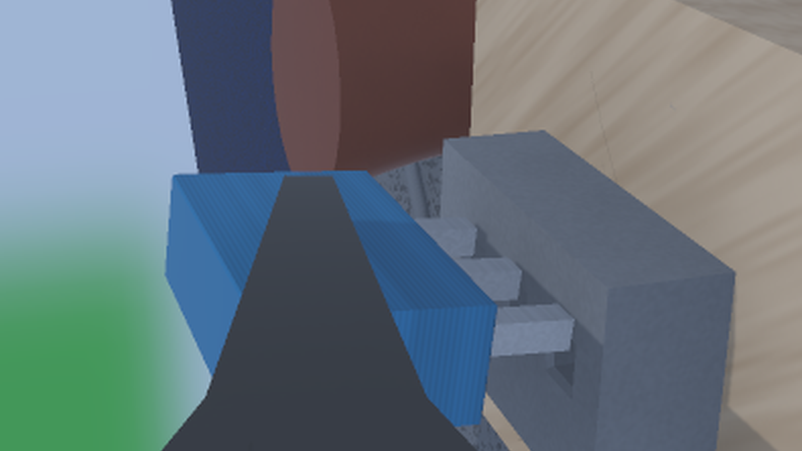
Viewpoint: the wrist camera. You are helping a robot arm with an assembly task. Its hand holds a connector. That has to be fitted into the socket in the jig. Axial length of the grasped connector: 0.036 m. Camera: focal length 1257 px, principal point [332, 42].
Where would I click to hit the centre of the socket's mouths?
[513, 307]
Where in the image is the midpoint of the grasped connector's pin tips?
[512, 278]
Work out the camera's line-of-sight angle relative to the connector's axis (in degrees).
63°
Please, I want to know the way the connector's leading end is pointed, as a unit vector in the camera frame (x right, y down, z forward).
[0.94, 0.01, 0.33]
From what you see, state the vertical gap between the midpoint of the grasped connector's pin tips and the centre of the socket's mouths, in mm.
1.1 mm
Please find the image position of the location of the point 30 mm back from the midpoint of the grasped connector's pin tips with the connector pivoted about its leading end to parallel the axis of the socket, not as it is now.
[258, 309]
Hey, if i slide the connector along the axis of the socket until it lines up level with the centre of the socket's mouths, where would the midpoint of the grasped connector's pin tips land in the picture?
[521, 277]
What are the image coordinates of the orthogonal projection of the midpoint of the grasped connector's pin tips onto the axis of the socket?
[504, 308]
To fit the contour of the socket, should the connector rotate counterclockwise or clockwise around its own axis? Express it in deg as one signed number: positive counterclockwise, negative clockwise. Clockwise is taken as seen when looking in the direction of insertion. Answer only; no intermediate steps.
0
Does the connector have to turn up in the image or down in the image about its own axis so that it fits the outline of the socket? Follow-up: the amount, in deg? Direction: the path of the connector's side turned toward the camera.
0°
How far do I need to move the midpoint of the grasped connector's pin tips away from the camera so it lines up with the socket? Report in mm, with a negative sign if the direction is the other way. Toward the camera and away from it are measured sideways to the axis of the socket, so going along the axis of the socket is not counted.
+3.6
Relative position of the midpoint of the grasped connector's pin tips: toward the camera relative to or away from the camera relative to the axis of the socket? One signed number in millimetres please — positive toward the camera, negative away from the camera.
+3.6
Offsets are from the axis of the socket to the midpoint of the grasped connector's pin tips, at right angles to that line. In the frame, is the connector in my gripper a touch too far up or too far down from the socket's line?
up
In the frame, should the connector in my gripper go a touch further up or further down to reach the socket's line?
down
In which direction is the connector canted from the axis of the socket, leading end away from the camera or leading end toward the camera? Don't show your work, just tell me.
away
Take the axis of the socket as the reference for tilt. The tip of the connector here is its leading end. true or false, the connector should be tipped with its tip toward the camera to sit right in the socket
true
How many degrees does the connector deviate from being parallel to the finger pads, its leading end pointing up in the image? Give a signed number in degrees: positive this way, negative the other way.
-5
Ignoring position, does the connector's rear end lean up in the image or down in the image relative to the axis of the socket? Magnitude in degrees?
up, 3°
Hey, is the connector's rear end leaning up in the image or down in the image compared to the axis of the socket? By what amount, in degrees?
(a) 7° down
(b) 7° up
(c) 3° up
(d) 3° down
c
